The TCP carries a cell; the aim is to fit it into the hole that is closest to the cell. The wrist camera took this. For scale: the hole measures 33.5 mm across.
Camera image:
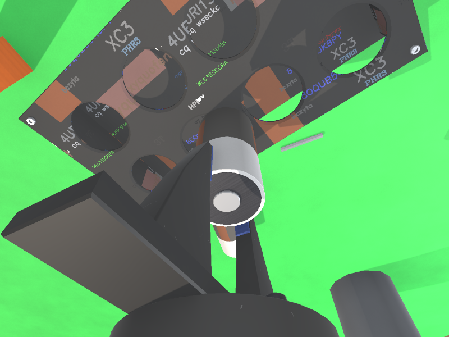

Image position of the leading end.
(225, 132)

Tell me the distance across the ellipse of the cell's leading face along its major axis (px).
54 px

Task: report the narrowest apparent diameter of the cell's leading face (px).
48 px

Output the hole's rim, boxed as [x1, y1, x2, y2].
[182, 115, 235, 161]

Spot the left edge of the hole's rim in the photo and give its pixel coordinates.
(181, 139)

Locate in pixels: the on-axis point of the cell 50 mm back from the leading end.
(226, 184)

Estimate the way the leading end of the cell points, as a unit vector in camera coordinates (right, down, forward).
[0.00, -0.58, 0.81]

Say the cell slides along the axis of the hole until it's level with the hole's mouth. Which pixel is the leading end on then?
(225, 131)

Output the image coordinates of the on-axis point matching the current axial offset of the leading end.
(208, 140)

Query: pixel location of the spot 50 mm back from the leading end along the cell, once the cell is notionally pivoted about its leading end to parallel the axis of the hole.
(228, 188)

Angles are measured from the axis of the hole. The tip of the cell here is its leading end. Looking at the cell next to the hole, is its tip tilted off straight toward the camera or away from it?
Its tip is tilted off away from the camera.

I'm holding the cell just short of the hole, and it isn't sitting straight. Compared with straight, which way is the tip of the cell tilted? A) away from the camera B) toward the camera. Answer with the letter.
A

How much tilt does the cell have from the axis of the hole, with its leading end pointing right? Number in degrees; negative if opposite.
+1

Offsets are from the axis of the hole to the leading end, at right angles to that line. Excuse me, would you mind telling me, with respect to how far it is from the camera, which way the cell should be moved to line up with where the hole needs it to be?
Farther from the camera
